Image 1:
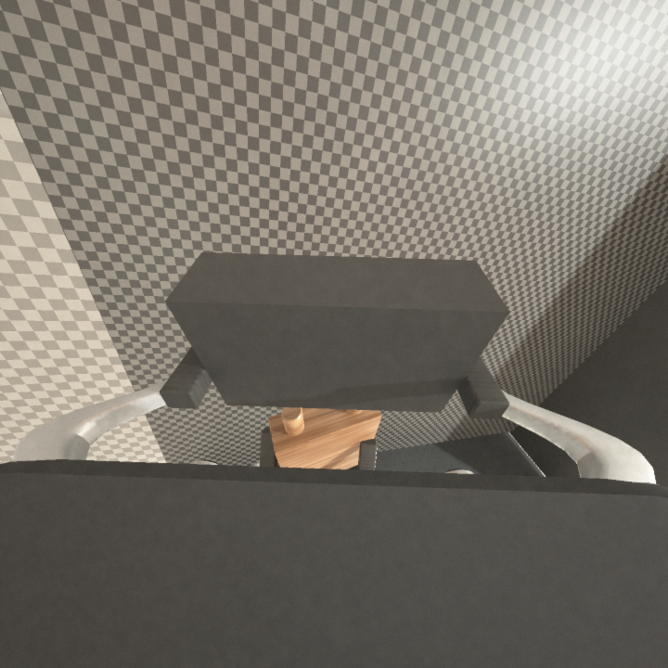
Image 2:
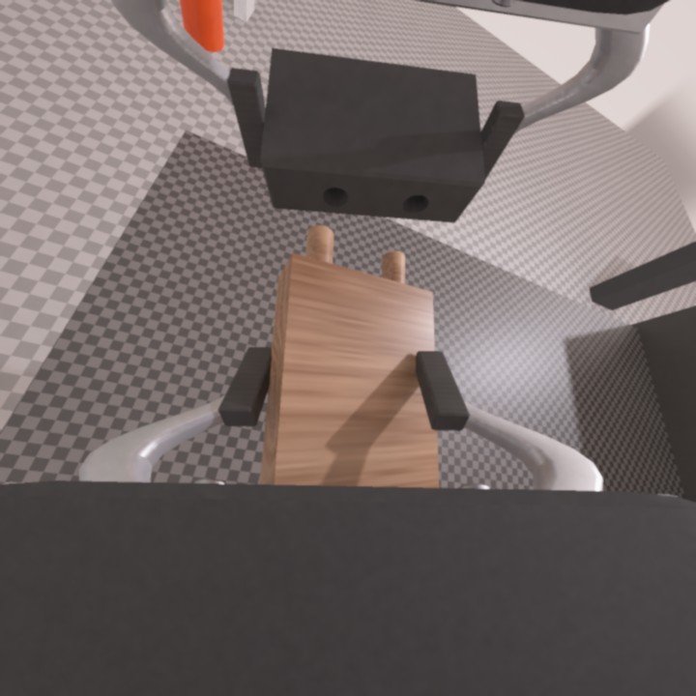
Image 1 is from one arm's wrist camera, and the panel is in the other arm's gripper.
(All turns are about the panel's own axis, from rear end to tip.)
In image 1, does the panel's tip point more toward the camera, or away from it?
toward

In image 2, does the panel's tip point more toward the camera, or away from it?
away

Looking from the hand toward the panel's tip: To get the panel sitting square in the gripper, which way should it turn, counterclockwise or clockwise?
counterclockwise

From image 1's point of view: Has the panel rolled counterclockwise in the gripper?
yes
